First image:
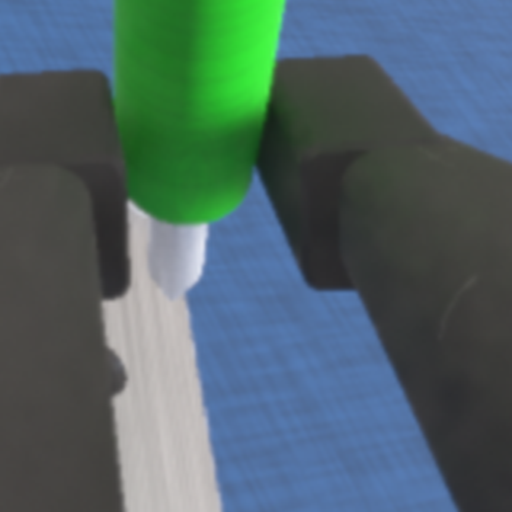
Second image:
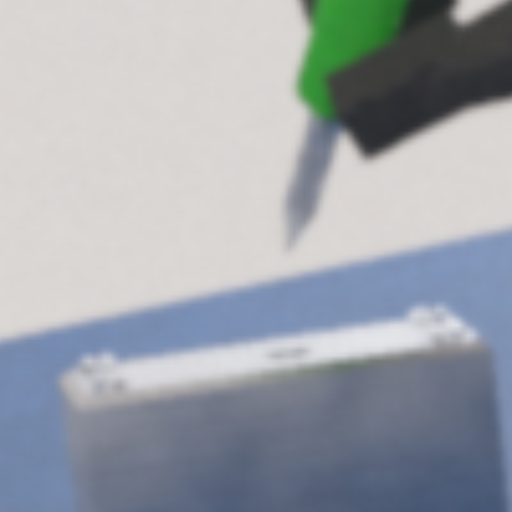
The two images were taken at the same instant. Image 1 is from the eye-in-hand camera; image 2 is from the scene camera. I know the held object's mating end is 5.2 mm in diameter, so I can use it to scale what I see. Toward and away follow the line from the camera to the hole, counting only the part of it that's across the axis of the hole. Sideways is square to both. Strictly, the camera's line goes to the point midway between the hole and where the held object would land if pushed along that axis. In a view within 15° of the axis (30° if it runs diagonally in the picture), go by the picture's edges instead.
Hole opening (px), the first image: [98, 367]
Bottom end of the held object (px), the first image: [171, 297]
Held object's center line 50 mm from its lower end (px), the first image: [196, 11]
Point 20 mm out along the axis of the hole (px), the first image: [195, 256]
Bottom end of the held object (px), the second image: [286, 252]
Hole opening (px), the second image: [289, 354]
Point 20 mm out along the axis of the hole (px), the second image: [273, 218]
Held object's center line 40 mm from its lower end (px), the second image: [354, 24]
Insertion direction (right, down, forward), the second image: [0.12, 0.95, 0.28]
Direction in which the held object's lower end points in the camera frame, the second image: [-0.21, 0.70, 0.68]
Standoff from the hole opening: 0.0149 m
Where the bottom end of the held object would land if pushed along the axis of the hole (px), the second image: [298, 352]
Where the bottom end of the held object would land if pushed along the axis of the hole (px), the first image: [99, 378]

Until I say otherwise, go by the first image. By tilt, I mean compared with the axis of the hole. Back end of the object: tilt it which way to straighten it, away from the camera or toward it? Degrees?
Away from the camera, 31°

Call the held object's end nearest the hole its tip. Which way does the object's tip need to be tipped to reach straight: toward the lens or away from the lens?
Toward the lens, by 31°.

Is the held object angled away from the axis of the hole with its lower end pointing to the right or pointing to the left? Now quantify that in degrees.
Right, 14 degrees

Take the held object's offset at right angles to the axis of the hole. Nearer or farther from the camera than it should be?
nearer

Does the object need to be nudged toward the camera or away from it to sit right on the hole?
Away from it

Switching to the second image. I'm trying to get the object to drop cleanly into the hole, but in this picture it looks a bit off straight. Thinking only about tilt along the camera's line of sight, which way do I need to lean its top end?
Away from the camera

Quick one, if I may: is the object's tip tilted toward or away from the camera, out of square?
Away

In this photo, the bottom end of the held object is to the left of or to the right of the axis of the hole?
Right

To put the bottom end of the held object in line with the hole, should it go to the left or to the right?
Left
